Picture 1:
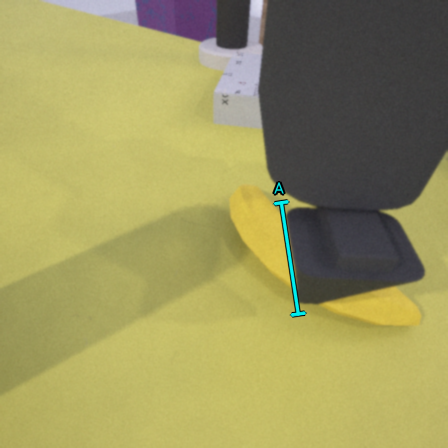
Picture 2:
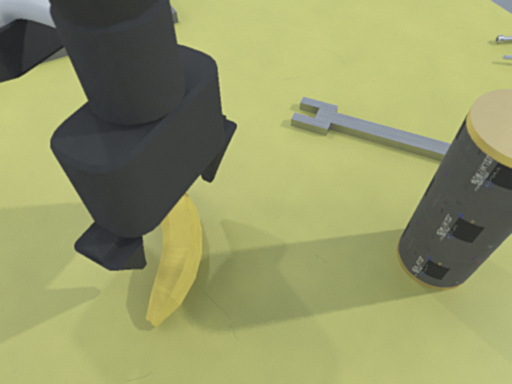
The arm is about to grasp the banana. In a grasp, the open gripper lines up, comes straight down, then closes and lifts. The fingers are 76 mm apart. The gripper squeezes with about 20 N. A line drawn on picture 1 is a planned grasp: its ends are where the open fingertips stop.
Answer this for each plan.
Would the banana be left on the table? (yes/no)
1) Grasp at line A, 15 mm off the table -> yes
